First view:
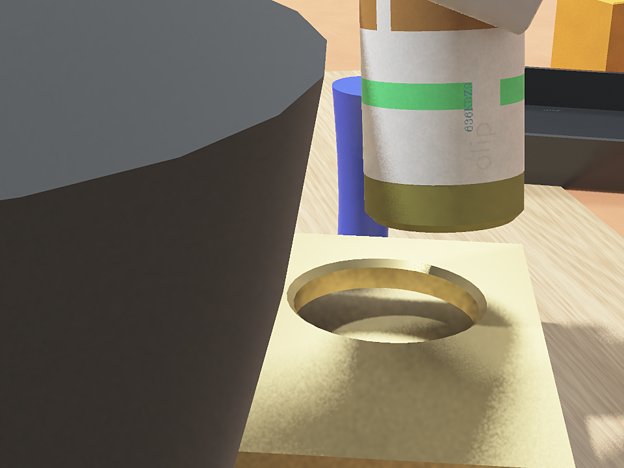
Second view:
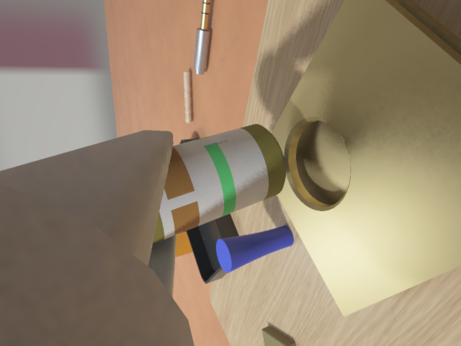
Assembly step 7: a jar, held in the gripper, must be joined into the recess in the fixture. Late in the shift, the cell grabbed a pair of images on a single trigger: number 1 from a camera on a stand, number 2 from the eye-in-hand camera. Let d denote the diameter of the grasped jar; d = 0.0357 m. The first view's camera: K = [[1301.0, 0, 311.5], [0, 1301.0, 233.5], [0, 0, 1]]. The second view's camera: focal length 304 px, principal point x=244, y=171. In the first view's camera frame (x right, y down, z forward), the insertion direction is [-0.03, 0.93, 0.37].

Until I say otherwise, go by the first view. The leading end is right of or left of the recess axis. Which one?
right
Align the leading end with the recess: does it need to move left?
yes
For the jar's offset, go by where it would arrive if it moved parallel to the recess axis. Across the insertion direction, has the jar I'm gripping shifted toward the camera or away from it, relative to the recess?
It has shifted away from the camera.
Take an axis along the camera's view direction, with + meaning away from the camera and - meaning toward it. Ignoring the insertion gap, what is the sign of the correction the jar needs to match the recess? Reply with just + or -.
-
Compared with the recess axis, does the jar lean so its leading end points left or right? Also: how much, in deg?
5 degrees right
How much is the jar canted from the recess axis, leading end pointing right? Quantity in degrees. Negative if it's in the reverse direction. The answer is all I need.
5
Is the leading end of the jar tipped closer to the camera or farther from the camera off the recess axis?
closer
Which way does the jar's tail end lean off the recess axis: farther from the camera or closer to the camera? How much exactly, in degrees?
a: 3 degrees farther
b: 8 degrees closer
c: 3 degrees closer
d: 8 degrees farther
d
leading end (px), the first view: x=444, y=216
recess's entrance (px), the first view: x=386, y=297
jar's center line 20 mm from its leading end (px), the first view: x=443, y=128
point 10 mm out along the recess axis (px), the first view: x=388, y=256
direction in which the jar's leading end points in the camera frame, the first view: [0.03, 0.97, 0.23]
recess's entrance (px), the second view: x=313, y=164
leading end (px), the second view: x=266, y=159
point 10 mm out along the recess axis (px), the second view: x=296, y=167
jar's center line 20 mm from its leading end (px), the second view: x=230, y=171
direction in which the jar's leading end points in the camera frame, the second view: [0.87, -0.29, 0.40]
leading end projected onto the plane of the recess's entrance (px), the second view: x=294, y=154
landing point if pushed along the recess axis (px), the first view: x=438, y=287
